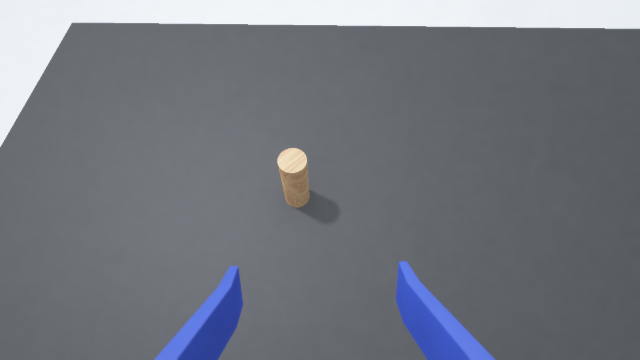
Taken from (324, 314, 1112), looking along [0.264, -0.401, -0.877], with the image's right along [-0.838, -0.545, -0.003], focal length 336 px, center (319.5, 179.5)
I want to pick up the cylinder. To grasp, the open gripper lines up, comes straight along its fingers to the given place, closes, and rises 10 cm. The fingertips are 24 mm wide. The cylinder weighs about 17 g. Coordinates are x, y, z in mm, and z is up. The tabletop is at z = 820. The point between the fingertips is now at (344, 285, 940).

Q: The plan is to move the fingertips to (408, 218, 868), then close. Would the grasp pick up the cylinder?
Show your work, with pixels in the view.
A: Open fingertips: (250, 188) and (345, 186)
Their height above the table: 48 mm
Way in: clear.
The fingers overlap it by 5 mm from their tips.
They meet a corner or a slope.
That's too steep for friction to hold.
Answer: No

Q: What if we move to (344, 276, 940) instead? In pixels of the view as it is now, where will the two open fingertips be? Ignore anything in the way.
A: (252, 270) and (405, 266)

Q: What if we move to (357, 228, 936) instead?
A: (286, 190) and (419, 187)
